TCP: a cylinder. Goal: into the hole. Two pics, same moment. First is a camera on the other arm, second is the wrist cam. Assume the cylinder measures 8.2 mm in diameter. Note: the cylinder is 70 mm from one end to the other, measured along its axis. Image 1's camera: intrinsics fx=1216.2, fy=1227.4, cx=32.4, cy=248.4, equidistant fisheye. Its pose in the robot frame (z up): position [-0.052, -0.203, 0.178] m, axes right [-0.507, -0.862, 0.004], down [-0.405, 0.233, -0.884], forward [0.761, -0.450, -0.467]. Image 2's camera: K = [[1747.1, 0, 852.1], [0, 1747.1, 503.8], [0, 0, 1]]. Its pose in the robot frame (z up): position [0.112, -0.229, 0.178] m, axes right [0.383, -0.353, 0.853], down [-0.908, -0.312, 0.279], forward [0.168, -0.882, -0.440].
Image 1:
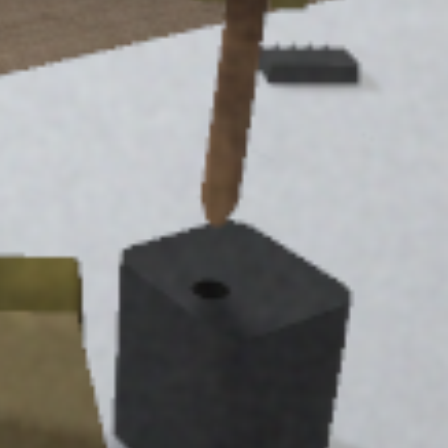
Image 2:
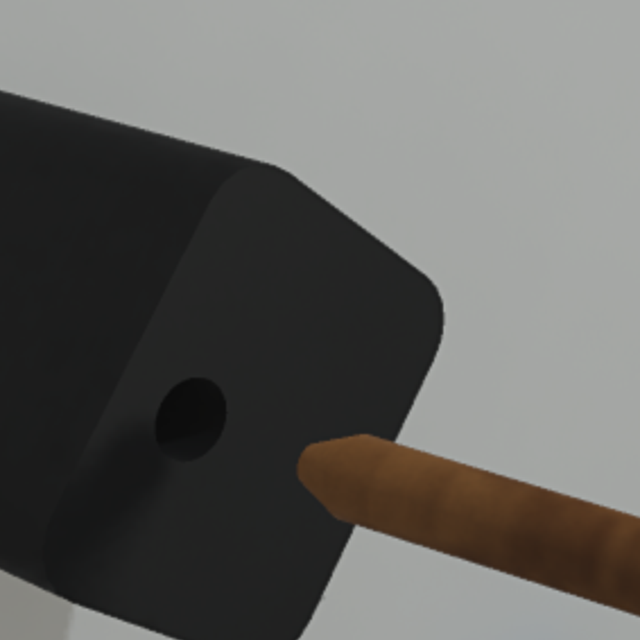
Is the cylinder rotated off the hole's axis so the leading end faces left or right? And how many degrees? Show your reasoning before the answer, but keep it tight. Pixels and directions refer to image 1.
Leading end at (216, 223)
30 mm back along its center line: (236, 83)
If it were straight, that would be at (226, 87)
The difference has a component of 9.6 px right
At about 4.94 px/mm, that's 9.6 / 4.94 = 1.9 mm
Its tail end leans asin(1.9 / 30) = 4° that way, so its leading end points left
=> 4° left

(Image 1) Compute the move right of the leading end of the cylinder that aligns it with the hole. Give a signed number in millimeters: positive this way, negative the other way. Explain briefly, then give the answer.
Leading end at (216, 223), hole at (210, 289)
Gap along the axis ≈ 16.0 mm
Pushed straight in, it lands at (210, 289)
Its miss has a component of 0.4 px left
Scale that way ≈ 4.6 px/mm
Offset = 0.4 / 4.6 = 0.1 mm
=> 0.1

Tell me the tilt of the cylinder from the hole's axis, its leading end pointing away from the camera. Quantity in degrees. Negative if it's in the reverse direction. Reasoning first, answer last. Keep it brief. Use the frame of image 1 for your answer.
If it were straight, the cylinder would be seen about 64° from end-on
It's seen about 71° from end-on
Its tail end leans 71 - 64 = 7° farther from the camera, so its leading end points closer to the camera
=> -7
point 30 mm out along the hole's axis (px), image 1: (221, 161)
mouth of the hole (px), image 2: (191, 419)
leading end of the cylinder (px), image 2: (310, 463)
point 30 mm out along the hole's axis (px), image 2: (424, 507)
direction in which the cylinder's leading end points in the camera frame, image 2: [-0.91, -0.26, 0.31]
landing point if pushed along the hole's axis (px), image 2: (191, 418)
